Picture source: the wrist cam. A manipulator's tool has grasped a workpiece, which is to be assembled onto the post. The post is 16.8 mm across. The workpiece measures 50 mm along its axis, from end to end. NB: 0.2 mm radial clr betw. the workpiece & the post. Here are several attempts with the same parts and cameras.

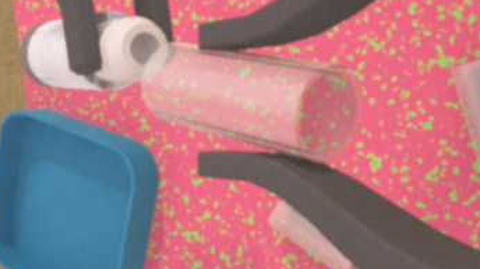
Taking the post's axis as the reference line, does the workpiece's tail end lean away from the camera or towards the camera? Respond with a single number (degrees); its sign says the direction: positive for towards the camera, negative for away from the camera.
-12

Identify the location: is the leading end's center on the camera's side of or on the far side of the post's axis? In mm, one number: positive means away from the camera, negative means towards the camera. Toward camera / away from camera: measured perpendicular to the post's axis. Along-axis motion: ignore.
5.2

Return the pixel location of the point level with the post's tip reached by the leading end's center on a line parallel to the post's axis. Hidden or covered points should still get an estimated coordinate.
(163, 81)

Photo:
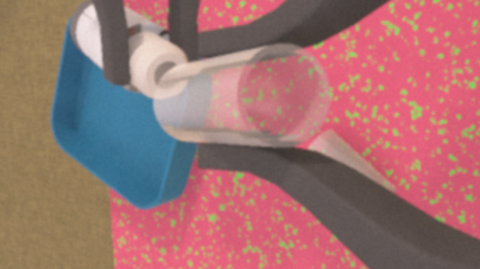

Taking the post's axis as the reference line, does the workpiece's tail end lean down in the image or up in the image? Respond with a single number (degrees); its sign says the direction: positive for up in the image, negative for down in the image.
17

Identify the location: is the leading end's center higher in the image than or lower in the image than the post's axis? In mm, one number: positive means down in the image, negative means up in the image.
0.9

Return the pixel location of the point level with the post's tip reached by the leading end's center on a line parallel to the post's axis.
(159, 79)

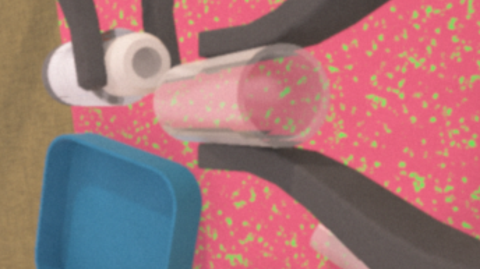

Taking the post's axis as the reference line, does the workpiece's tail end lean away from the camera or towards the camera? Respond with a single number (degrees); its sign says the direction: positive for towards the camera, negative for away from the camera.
2

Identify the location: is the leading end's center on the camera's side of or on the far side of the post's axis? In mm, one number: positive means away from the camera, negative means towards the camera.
8.4

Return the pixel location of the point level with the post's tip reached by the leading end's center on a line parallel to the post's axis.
(179, 102)

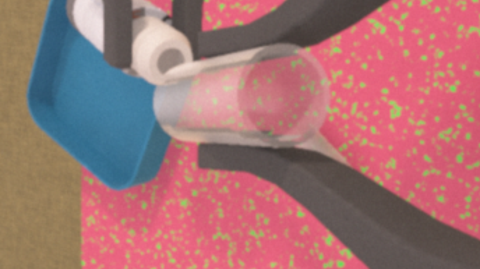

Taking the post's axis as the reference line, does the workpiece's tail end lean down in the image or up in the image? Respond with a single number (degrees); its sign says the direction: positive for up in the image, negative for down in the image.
20

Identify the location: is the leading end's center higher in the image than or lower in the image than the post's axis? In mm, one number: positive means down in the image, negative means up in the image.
3.8

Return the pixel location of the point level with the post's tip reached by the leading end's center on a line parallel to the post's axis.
(158, 76)
